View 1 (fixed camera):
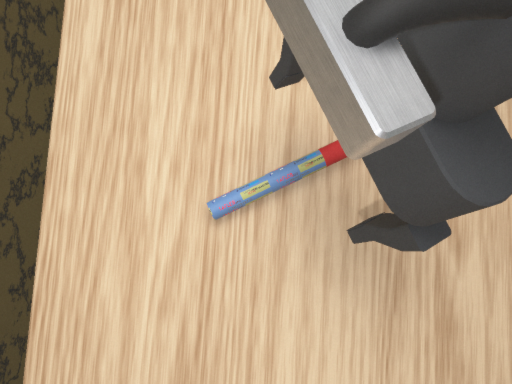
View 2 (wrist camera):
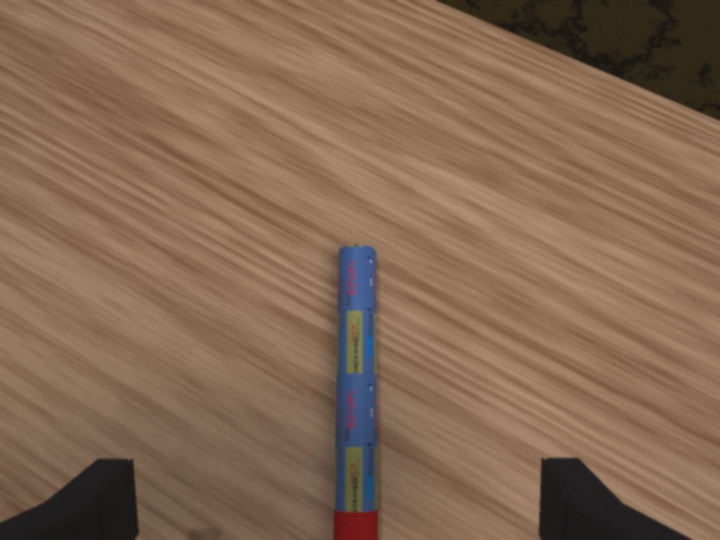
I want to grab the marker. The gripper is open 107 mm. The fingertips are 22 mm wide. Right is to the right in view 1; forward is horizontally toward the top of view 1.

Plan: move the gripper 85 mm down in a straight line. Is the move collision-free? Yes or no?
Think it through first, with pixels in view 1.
Path of the gripper's tip: (322, 153) to (308, 172)
Height above the table: 68 mm to -17 mm
After 64 mm, a finger hits the table at (287, 98).
Answer: No
